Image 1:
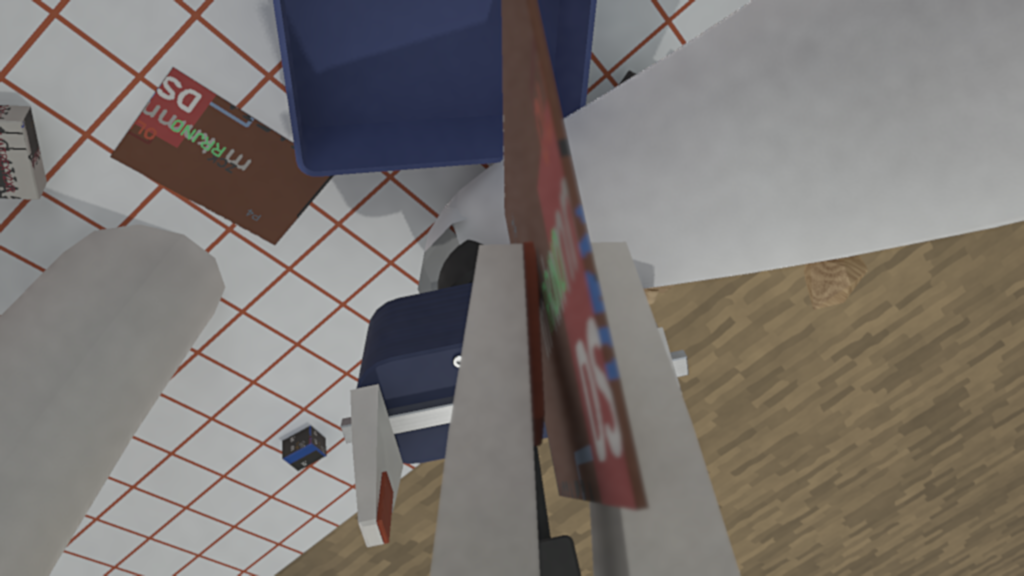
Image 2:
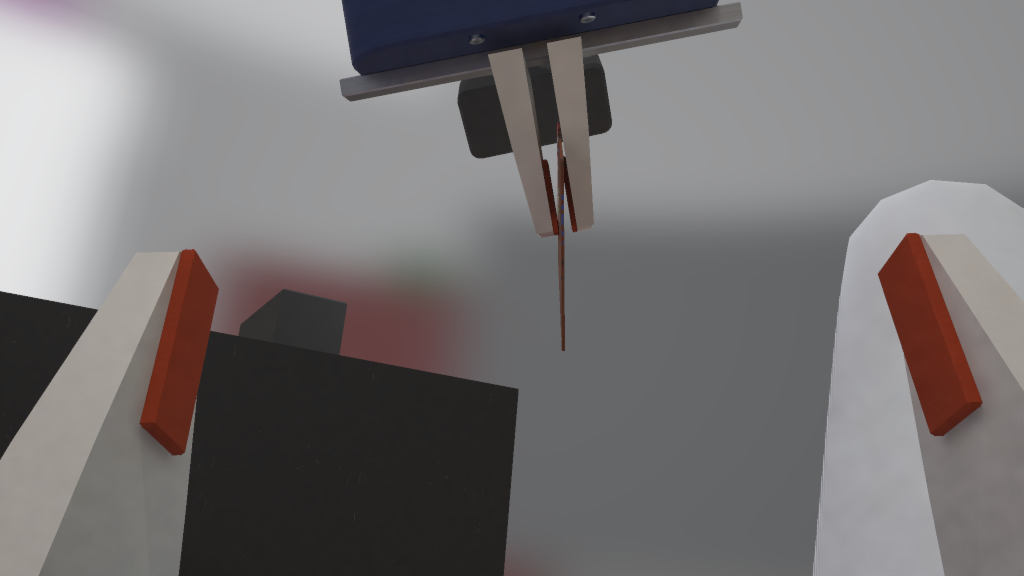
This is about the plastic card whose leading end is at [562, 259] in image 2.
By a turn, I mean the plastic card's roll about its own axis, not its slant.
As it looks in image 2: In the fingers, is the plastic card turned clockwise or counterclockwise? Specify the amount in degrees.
9 deg clockwise

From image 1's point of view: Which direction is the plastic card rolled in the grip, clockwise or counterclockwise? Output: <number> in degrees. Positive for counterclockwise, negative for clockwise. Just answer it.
+9

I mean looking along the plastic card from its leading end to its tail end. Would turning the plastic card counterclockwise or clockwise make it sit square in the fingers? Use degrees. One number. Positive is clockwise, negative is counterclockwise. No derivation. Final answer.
-9

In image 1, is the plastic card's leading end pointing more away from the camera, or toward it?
Away

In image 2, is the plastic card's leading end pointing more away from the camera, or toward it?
Toward
